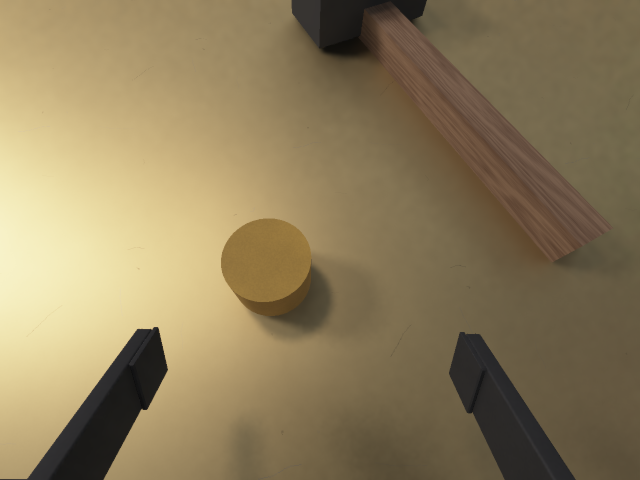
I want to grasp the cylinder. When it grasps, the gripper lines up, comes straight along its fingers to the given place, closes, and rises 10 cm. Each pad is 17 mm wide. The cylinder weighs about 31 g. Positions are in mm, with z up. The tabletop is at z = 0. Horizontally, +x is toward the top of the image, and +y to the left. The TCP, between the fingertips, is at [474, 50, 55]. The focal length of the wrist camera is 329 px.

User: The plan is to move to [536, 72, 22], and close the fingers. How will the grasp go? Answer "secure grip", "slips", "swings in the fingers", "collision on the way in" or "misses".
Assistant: secure grip
